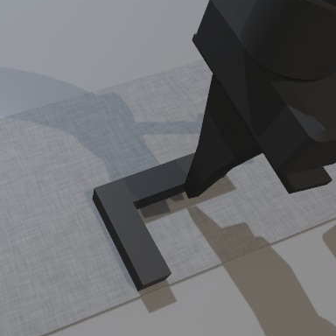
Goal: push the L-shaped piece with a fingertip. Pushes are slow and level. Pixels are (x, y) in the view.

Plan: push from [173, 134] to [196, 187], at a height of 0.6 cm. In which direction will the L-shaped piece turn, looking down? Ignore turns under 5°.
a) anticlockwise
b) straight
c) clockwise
c

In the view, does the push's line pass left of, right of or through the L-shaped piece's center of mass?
Right of it

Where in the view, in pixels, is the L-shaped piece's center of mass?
[153, 203]

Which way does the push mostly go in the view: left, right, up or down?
down
